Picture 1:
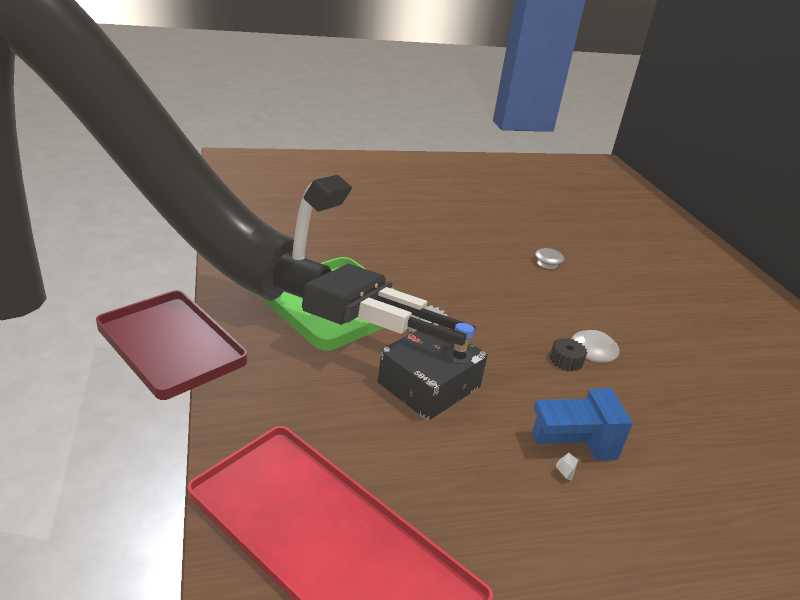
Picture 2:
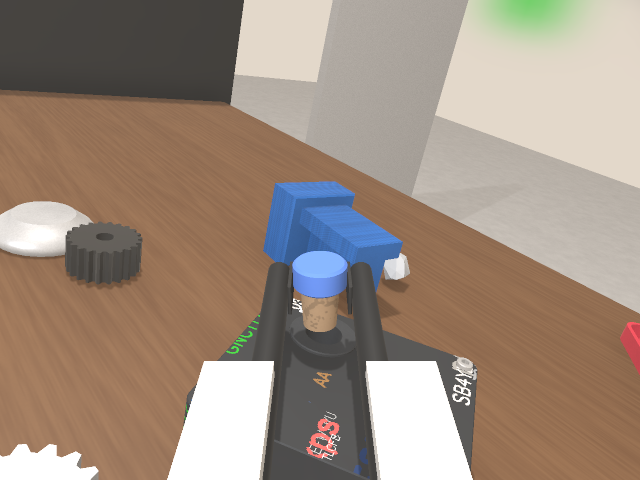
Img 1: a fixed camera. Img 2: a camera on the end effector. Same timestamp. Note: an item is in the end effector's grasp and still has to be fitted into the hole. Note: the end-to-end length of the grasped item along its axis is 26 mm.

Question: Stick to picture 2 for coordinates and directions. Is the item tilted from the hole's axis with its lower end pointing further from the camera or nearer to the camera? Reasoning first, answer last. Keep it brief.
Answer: If it were straight, the item would be seen about 58° from end-on
It's seen about 55° from end-on
Its top leans 58 - 55 = 3° nearer to the camera, so its lower end points further from the camera
Answer: Further
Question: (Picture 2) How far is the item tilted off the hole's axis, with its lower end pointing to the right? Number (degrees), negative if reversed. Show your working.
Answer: Lower end at (319, 322)
20 mm back along its center line: (319, 276)
If it were straight, that would be at (330, 277)
The difference has a component of 10.6 px to the left
At about 2.72 px/mm, that's 10.6 / 2.72 = 3.9 mm
Its top leans asin(3.9 / 20) = 11° that way, so its lower end points to the right
Answer: 11
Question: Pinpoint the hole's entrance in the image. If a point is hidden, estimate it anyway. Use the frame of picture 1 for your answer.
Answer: (459, 354)
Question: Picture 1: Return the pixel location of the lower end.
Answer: (460, 349)
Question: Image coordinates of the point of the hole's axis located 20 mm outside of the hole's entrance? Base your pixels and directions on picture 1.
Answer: (462, 339)
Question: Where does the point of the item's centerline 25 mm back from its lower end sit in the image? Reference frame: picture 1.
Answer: (465, 327)
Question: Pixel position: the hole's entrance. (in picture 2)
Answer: (323, 332)
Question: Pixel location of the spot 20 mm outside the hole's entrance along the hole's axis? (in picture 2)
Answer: (334, 288)
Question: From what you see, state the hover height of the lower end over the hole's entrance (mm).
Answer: 5.4 mm
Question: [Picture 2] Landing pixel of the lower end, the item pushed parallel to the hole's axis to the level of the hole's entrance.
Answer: (317, 333)
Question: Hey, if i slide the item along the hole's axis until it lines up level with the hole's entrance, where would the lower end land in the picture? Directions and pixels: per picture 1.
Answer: (459, 353)
